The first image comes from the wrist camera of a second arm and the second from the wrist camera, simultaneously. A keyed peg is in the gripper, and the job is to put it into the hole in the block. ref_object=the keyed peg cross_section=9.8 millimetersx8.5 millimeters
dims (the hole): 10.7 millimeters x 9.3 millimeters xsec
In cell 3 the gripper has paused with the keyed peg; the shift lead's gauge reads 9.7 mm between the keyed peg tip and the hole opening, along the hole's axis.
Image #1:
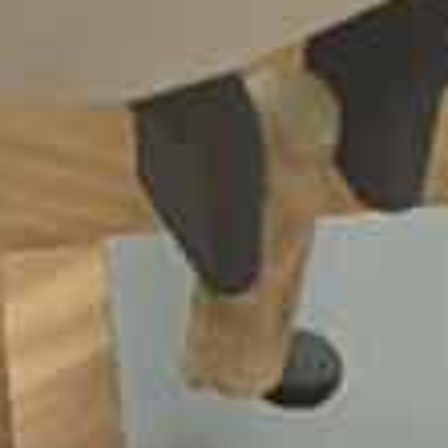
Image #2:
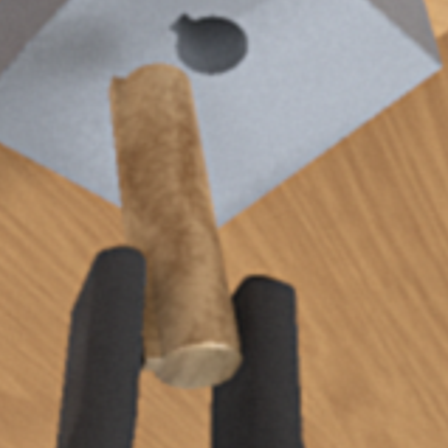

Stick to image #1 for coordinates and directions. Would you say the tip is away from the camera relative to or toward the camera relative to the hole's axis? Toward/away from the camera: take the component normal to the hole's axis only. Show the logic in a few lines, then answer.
Image #1: tip at (238, 361), hole at (295, 369)
Image #2: tip at (156, 89), hole at (211, 46)
Let g be the gap along the axis, d the offset away from image #1's camera, and s the offset to the right in image #1
s ≈ -5.5 mm
In image #1 it looks 0.4 mm out along the axis: 0.47 g + 0.88 d + 0.02 s = 0.4
In image #2 it looks 4.6 mm out along the axis: 0.63 g - 0.45 d + 0.64 s = 4.6
Solving: g = 9.6 mm, d = -4.6 mm
So: Toward

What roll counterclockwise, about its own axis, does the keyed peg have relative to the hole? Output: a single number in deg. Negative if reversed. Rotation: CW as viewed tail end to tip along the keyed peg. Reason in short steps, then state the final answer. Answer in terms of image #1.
Across its tip, its midline runs from (192, 381) to (283, 341)
Matched to the hole, that would run from (186, 363) to (290, 358)
So it's rolled about 23° counterclockwise
So: 23

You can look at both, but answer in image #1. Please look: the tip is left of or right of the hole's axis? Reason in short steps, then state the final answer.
Tip at (238, 361), hole at (295, 369)
Gap along the axis ≈ 9.7 mm
Pushed straight in, it lands at (237, 407)
Its miss has a component of 56.4 px left
Scale that way ≈ 10.22 px/mm
Offset = 56.4 / 10.22 = 5.5 mm
So: Left

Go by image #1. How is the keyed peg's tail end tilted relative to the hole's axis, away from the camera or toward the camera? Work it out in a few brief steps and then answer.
Tip at (238, 361)
30 mm back along its center line: (276, 171)
If it were straight, that would be at (242, 188)
The difference has a component of 19.4 px away from the camera
At about 10.21 px/mm, that's 19.4 / 10.21 = 1.9 mm
Its tail end leans asin(1.9 / 30) = 4° that way, so its tip points toward the camera
So: Away

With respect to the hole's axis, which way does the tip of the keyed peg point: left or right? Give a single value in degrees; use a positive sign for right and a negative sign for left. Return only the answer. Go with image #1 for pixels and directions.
-5
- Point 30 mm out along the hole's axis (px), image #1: (307, 207)
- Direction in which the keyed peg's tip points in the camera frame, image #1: [-0.15, 0.53, 0.84]
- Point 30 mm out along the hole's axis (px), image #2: (221, 226)
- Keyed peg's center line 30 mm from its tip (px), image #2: (187, 295)
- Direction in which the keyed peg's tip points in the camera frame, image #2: [-0.15, -0.82, 0.55]
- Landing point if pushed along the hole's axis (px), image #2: (156, 37)
